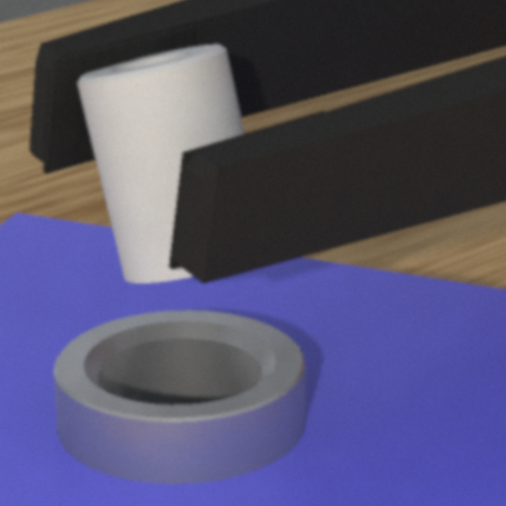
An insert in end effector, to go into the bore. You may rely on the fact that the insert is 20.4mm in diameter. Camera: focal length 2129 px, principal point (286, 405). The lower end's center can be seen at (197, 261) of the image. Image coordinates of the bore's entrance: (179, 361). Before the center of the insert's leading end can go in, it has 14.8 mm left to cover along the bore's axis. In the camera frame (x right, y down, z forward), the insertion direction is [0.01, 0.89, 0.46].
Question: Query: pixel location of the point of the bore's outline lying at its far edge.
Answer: (179, 326)

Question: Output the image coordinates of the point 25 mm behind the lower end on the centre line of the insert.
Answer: (155, 82)

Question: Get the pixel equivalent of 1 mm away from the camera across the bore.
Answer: 3.1

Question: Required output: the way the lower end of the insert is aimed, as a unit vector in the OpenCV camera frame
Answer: [0.21, 0.95, 0.25]

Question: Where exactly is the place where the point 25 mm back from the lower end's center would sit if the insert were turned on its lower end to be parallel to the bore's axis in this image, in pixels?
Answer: (192, 87)

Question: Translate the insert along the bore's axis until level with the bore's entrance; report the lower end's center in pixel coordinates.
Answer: (199, 359)

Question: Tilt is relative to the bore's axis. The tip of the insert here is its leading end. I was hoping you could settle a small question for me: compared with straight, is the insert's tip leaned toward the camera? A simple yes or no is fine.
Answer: Yes

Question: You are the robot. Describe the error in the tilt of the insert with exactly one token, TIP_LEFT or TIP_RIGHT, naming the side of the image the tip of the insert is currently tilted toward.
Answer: TIP_RIGHT

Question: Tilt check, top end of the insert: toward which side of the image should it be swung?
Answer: Right
